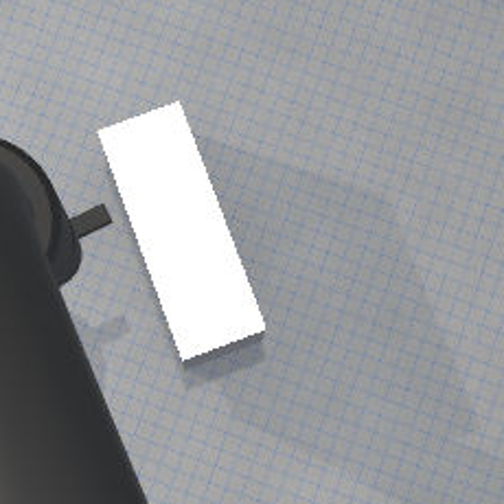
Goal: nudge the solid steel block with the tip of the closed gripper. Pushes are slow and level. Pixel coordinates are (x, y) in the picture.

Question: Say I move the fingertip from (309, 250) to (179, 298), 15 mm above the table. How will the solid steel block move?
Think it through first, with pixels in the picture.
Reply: In the picture, it goes mostly left.
The center of mass is at (181, 238). Projected to the push's height, it's at (182, 243).
The push's line passes below the center of mass.
Pushing left, below the center of mass, turns it clockwise.
Answer: It slides, and turns clockwise by about 40° (seen from above).
